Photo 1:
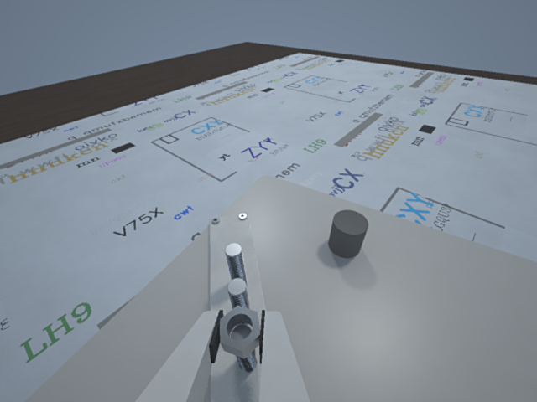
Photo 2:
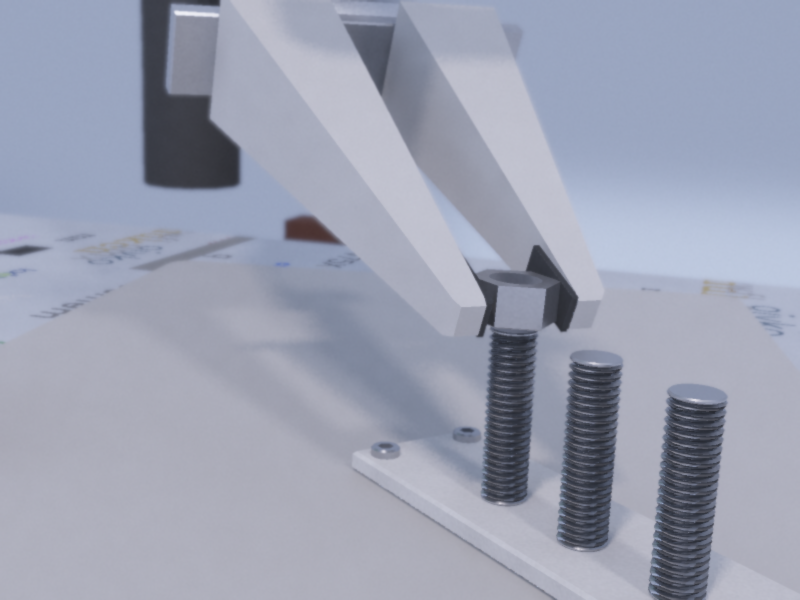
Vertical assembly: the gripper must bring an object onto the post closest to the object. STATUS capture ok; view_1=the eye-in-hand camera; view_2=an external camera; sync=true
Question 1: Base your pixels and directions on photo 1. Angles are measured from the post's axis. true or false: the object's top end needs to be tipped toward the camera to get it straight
true

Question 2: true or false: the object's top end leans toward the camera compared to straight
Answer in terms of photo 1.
false

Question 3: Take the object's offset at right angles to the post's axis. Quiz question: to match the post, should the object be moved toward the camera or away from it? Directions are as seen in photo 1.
Away from it

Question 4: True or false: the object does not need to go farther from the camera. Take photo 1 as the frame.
False
